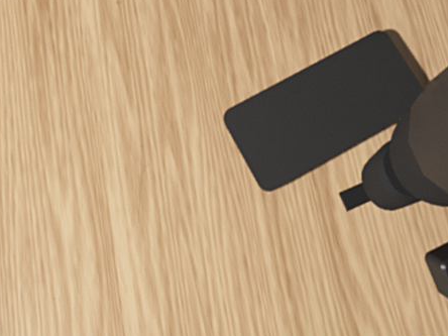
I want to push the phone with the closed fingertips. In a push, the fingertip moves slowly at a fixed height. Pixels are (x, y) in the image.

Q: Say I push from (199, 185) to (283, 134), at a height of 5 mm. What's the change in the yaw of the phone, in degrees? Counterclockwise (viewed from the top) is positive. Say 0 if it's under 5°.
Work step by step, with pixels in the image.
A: In the image, it goes mostly right.
The center of mass is at (325, 108).
The push's line passes through the center of mass.
Pushing right, through the center of mass, slides it with almost no turn.
Answer: 0
